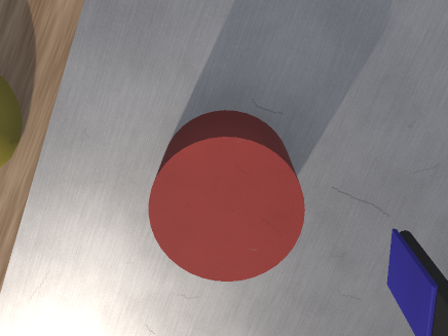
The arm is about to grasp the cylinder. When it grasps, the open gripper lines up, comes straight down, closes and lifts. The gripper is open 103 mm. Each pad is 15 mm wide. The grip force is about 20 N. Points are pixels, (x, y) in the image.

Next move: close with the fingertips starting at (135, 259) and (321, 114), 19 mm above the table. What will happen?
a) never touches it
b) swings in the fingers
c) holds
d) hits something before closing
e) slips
c
